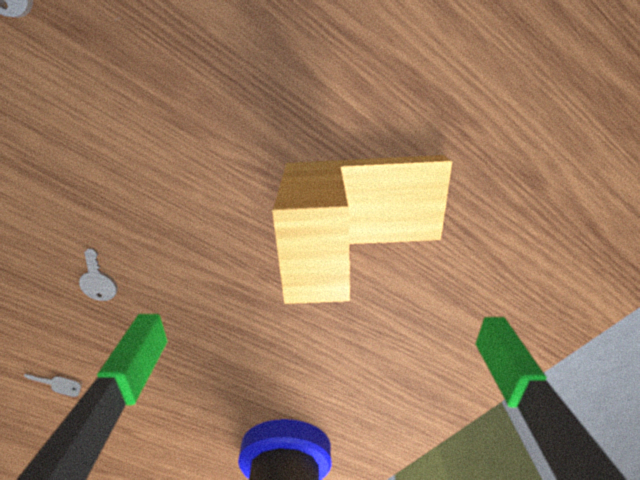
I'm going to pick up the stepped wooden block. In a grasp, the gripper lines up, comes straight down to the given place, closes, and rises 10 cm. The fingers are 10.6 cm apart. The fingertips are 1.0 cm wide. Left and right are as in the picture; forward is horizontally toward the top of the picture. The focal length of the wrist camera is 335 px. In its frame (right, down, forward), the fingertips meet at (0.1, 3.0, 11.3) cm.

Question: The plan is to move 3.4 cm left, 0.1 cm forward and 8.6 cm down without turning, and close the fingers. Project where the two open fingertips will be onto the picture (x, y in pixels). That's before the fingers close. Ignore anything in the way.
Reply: (165, 215) and (354, 218)

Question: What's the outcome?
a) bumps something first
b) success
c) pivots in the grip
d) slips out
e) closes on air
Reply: b
